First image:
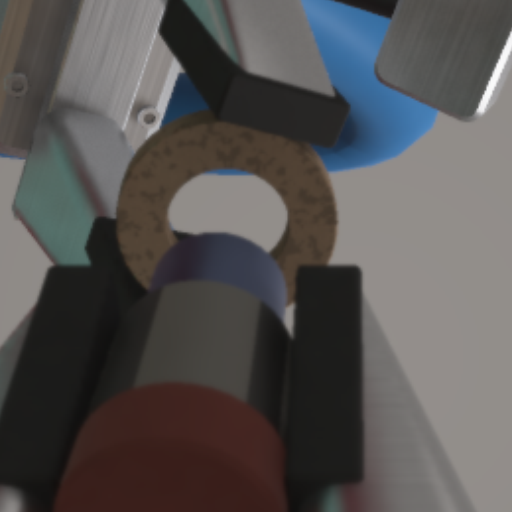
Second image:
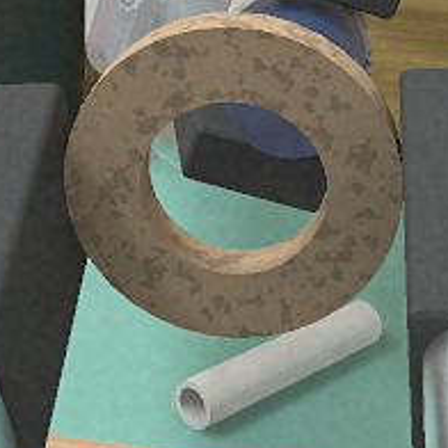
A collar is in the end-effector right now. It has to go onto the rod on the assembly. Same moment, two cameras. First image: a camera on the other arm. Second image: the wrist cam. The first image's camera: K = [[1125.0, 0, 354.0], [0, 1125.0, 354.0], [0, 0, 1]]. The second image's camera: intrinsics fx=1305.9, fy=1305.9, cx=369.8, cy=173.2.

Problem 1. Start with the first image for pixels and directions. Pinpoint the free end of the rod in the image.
(219, 293)

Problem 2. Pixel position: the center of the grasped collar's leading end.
(228, 227)

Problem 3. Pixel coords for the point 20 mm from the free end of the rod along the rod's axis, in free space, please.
(233, 223)

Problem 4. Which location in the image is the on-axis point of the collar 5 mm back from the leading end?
(228, 213)

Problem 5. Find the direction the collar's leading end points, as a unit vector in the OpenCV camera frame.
[0.09, 0.51, -0.86]

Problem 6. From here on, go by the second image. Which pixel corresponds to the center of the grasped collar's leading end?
(239, 168)

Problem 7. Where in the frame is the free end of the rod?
(292, 92)

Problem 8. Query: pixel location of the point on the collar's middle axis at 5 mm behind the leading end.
(234, 189)

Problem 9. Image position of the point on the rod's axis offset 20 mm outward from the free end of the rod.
(289, 142)

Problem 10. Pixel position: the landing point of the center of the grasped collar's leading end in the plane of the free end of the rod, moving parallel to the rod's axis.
(252, 93)

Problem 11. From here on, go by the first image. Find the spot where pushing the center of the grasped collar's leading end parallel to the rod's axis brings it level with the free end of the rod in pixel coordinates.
(207, 324)

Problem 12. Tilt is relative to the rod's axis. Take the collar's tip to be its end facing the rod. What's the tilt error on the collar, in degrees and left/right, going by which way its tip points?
5° right

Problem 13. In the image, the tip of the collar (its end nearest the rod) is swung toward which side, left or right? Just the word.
right

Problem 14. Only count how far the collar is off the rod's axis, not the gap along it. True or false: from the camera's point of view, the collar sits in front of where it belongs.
False

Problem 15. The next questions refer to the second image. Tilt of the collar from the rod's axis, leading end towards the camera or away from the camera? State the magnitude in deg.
Towards, 5°

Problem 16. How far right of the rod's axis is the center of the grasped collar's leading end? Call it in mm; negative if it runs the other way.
-5

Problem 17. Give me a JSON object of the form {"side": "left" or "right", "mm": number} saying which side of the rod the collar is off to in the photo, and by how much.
{"side": "left", "mm": 5}

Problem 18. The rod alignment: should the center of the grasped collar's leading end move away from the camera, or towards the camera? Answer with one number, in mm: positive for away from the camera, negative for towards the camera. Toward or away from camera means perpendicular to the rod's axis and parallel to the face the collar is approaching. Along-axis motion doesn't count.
-1
